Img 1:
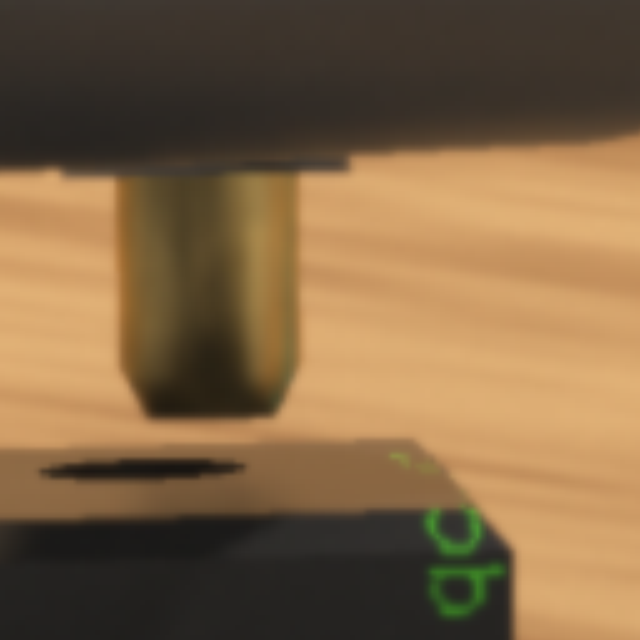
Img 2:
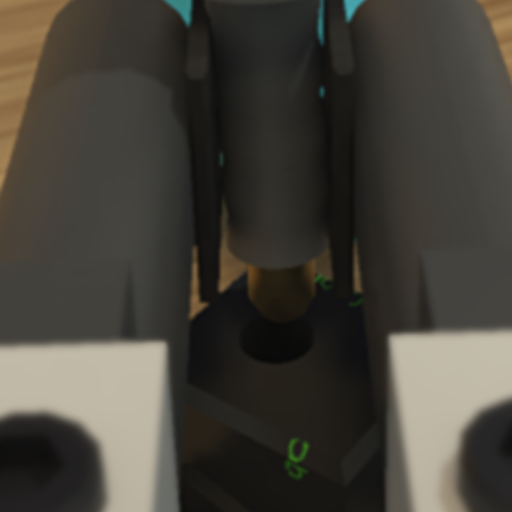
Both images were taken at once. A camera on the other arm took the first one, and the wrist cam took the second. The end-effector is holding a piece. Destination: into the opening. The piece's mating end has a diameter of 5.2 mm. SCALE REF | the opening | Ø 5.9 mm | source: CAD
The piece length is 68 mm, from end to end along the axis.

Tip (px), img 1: (211, 417)
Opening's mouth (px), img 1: (142, 469)
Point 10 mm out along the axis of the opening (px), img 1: (132, 103)
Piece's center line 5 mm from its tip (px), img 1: (207, 236)
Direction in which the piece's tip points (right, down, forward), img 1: [0.02, 0.99, 0.17]
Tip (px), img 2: (283, 306)
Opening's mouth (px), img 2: (276, 337)
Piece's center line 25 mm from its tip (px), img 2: (264, 19)
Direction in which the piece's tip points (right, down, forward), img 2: [0.05, 0.91, 0.40]
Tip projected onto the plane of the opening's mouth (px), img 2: (283, 320)
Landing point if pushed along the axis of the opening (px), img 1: (212, 464)

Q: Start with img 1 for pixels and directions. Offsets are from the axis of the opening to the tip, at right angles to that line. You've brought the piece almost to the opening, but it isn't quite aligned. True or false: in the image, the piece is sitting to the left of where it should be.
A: False

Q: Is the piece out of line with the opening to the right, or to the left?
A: right

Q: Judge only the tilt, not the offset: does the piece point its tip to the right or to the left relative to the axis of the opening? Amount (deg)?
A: 0°

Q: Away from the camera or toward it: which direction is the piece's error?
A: Away from the camera.

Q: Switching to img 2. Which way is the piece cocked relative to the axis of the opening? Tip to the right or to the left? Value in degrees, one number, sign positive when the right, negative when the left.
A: 1
